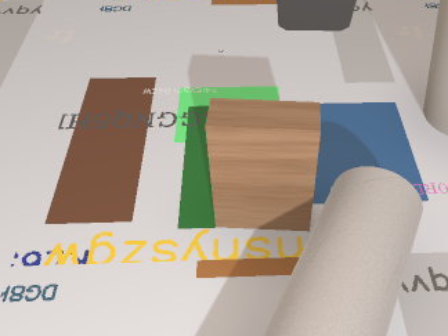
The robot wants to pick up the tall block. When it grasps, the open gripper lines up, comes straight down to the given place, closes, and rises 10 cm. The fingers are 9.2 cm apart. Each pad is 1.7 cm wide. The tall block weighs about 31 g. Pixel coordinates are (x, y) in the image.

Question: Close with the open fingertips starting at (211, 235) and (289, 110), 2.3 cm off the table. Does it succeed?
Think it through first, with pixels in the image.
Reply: Way in: clear.
The fingers overlap it by 4.0 cm from their tips.
Width at the pads: 1.8 cm
Once gripped, the pads press on it head-on.
Weight: about 31 g
Center of mass: (263, 169), 0.9 cm horizontally from the middle of where it's gripped
The pads can hold that.
Answer: Yes.
